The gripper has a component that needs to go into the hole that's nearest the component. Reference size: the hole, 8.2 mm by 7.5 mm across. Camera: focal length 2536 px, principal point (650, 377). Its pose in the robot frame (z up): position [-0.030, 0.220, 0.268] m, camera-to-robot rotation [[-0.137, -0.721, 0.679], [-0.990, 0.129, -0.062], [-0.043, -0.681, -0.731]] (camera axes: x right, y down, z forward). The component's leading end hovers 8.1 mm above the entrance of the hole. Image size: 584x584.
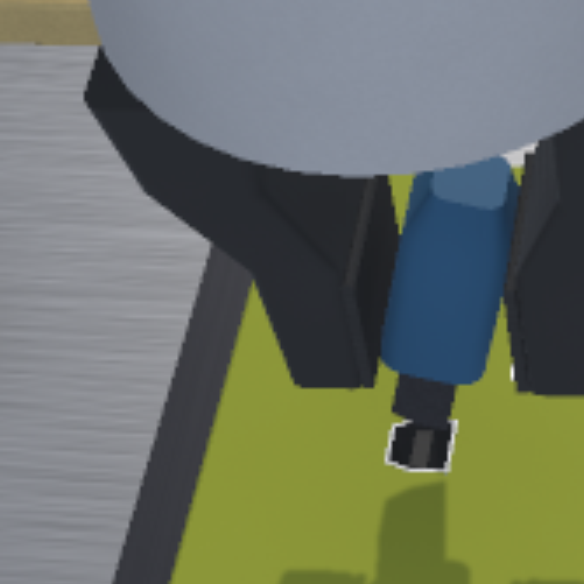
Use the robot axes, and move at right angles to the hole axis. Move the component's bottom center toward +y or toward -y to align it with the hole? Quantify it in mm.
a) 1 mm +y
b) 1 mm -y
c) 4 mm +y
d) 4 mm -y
a
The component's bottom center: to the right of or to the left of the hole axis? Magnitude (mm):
1 mm right
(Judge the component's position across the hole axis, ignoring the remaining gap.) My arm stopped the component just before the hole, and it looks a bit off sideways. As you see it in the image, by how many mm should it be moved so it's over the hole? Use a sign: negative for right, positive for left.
+1 mm
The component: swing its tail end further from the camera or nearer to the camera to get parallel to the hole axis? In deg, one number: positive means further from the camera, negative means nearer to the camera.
3.9
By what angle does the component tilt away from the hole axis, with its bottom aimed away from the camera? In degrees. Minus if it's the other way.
3.9
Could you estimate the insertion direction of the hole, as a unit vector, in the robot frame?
[0.00, 0.00, -1.00]
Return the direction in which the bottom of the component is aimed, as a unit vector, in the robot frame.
[0.06, 0.24, -0.97]
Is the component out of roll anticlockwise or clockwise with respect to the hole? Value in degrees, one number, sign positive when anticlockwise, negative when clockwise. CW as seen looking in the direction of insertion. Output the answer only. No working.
0.0
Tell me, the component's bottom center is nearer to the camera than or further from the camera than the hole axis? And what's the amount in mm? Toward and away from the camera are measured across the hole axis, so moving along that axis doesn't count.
0 mm
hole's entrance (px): (420, 444)
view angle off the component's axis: 41.1°
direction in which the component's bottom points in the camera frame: [-0.20, 0.65, 0.73]
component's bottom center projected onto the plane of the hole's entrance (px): (429, 445)
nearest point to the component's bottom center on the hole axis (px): (413, 402)
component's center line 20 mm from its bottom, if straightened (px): (404, 290)
